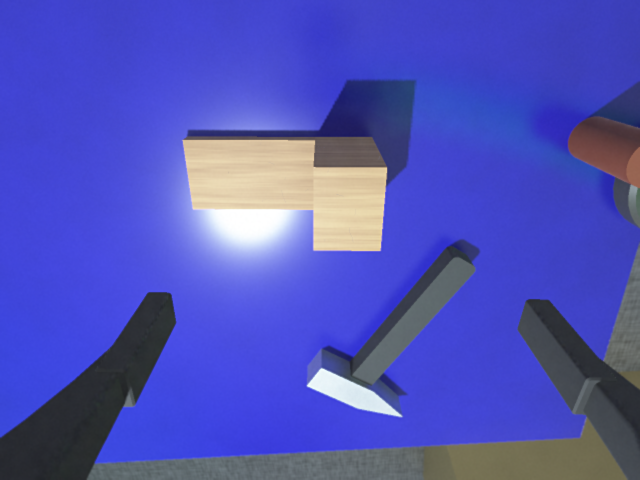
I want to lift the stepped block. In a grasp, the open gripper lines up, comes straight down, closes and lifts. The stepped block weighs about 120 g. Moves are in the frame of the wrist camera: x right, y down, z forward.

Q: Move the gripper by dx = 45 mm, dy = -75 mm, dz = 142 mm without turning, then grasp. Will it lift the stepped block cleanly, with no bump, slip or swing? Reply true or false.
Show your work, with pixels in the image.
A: Open fingertips: (320, 158) and (483, 161)
Their height above the table: 26 mm
Way in: a finger hits the stepped block at (318, 170).
Answer: false
